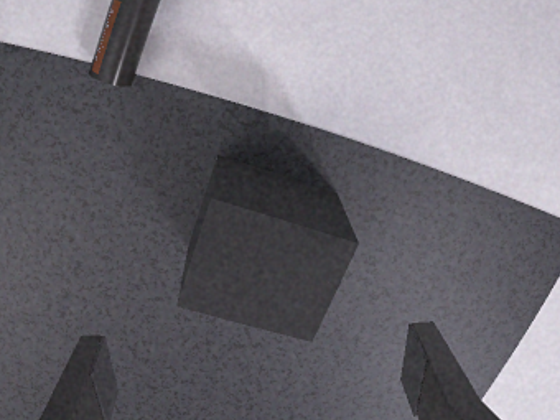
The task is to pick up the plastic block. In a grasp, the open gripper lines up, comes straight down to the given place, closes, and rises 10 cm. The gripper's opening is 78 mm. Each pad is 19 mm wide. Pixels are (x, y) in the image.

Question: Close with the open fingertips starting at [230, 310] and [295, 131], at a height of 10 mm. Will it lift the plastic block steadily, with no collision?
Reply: Yes
